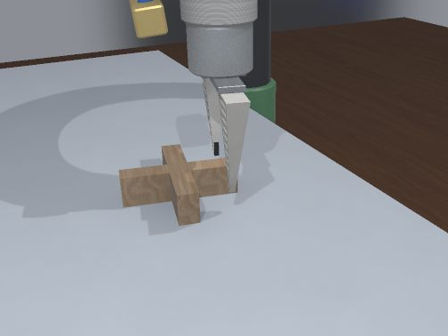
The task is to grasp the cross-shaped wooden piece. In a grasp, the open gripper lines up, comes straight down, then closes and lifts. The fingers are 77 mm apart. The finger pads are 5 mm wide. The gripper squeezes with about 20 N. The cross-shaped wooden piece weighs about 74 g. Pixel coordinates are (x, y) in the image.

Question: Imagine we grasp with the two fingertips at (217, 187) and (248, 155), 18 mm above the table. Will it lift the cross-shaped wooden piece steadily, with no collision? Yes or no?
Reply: No
